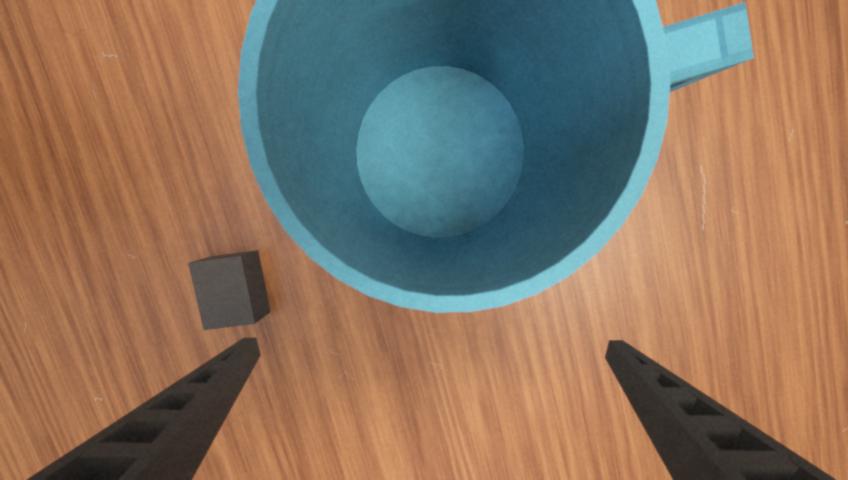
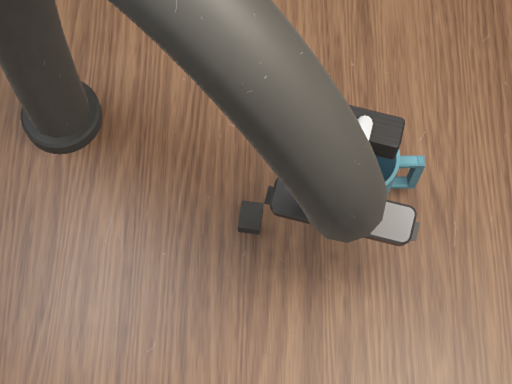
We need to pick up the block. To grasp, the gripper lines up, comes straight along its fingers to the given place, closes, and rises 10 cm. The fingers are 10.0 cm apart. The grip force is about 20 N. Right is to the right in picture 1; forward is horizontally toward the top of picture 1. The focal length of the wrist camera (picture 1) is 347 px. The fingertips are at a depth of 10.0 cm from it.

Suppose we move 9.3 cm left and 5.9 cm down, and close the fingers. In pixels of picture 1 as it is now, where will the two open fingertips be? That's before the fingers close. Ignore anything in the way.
(122, 288) and (336, 289)

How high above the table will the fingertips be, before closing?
1.0 cm

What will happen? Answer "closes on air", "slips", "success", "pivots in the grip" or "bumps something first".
success

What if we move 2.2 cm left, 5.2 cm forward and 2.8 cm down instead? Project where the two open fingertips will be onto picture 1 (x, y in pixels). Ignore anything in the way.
(226, 169) and (512, 168)

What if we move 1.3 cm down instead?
(278, 328) and (585, 330)

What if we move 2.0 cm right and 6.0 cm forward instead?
(317, 132) and (701, 130)

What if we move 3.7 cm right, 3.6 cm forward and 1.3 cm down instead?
(389, 218) and (715, 218)

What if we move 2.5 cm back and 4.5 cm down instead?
(314, 355) and (548, 357)

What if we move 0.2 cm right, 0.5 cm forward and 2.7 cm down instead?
(300, 300) and (576, 302)

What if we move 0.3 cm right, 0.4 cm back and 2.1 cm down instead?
(298, 330) and (585, 332)
